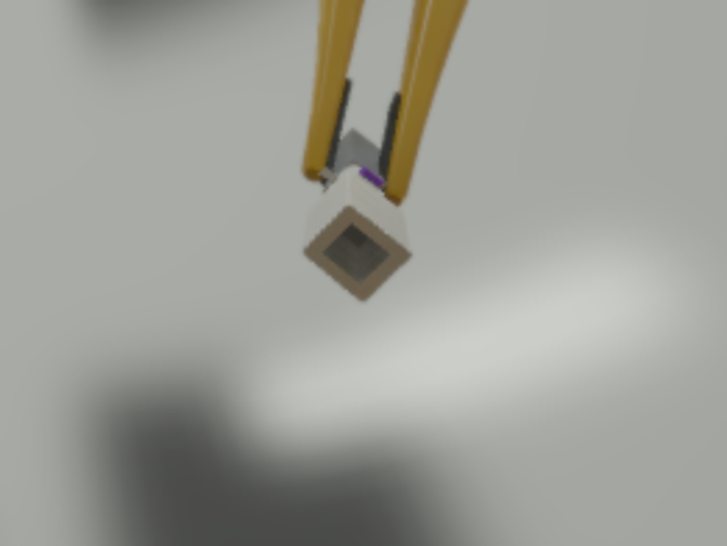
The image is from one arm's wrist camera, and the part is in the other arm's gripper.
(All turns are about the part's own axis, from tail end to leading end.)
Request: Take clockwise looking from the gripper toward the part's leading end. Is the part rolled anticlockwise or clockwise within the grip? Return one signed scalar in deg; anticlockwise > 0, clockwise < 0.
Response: 23
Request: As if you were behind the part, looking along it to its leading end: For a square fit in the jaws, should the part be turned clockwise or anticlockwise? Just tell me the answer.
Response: Clockwise
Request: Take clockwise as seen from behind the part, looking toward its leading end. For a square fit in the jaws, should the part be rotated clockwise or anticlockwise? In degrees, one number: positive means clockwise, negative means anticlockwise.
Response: 23
